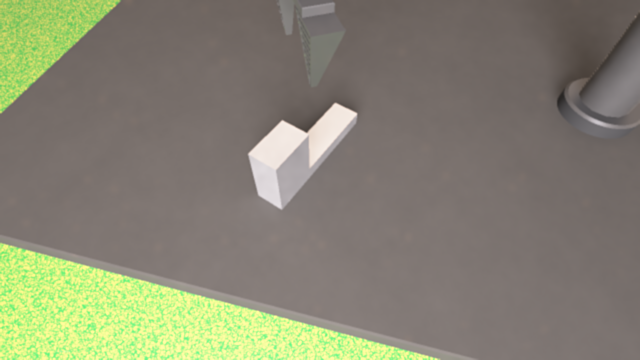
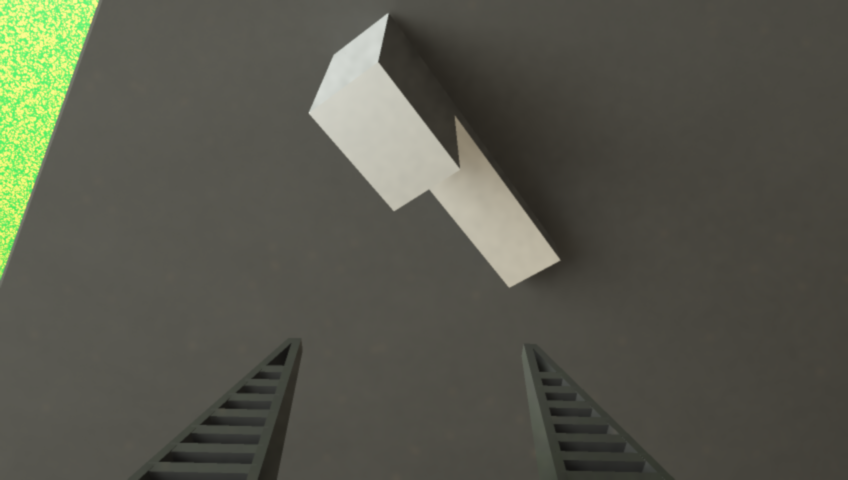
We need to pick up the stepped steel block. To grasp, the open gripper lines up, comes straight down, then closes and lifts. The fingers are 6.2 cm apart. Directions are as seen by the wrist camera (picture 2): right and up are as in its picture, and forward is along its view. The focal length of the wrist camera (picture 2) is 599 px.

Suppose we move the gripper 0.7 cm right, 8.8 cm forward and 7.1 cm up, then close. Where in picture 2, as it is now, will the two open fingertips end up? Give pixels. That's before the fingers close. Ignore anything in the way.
(360, 143) and (505, 147)

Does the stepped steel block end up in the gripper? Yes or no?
No

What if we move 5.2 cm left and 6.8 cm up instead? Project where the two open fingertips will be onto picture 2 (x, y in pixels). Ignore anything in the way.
(117, 100) and (338, 107)

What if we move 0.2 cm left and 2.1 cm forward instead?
(308, 333) and (504, 337)

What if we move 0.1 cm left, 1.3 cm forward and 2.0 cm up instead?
(307, 270) and (512, 276)

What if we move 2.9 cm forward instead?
(320, 328) and (508, 333)
